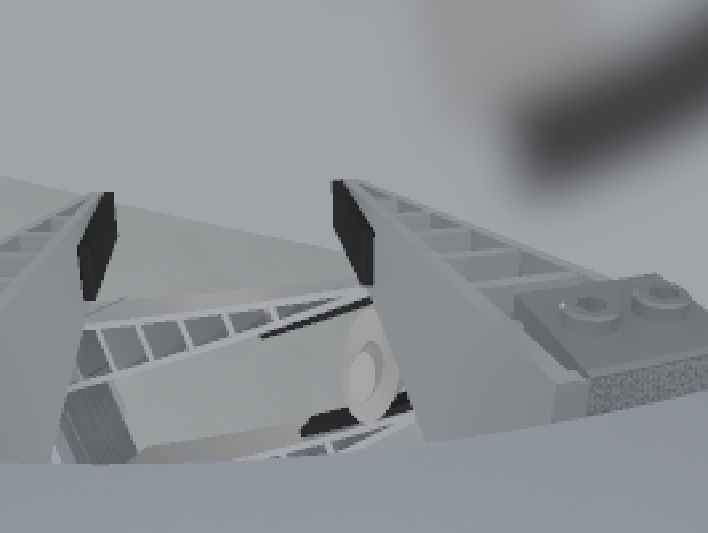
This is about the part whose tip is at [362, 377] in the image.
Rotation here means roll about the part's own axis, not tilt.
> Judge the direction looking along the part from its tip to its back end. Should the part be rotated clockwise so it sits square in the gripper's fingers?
no

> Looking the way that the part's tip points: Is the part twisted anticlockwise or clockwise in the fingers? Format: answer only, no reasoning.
anticlockwise
